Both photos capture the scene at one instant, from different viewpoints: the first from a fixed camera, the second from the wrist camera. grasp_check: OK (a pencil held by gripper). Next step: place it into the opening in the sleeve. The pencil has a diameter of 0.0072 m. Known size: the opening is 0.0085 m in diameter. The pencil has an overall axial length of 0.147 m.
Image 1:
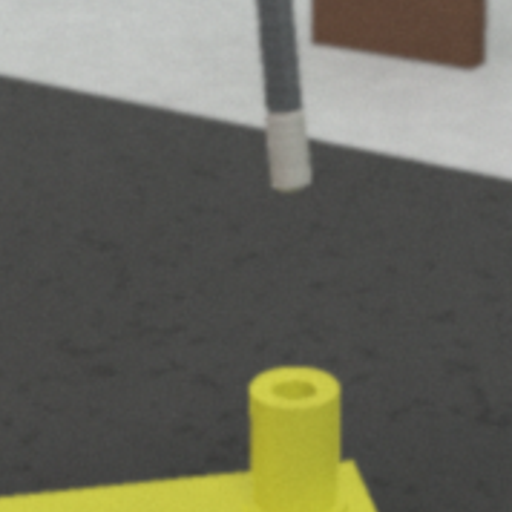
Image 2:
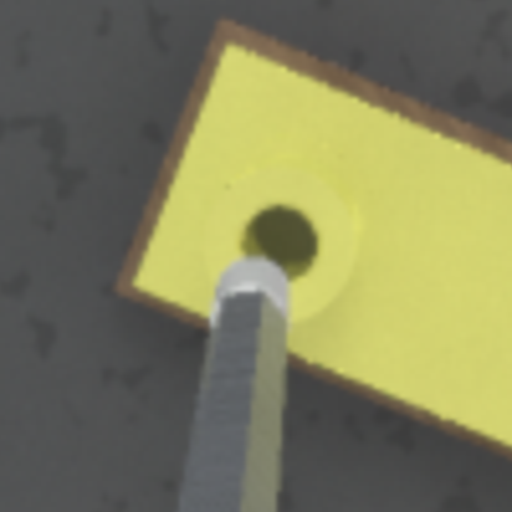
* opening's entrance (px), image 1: (294, 387)
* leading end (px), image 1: (291, 187)
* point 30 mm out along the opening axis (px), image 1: (293, 242)
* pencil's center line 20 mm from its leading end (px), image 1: (281, 80)
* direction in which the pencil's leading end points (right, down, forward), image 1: [0.10, 0.95, 0.29]
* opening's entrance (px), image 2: (279, 245)
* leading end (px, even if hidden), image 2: (253, 292)
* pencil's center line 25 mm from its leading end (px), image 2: (245, 351)
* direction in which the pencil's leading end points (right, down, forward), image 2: [0.00, -0.39, 0.92]
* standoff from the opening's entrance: 0.0405 m
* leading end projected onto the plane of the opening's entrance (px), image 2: (274, 254)
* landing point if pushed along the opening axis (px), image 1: (294, 384)
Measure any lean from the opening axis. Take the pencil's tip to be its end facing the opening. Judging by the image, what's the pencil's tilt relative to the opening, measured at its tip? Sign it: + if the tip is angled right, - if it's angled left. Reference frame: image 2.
-2°
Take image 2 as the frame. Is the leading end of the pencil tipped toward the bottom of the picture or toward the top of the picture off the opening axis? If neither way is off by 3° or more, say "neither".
up
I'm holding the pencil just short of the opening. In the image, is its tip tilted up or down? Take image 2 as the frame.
Up
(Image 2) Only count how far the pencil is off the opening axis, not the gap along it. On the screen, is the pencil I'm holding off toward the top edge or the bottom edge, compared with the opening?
bottom
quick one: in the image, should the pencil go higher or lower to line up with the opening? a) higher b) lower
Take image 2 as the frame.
a
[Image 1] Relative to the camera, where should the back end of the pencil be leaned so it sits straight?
Toward the camera
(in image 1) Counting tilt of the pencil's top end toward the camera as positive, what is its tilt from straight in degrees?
-4°
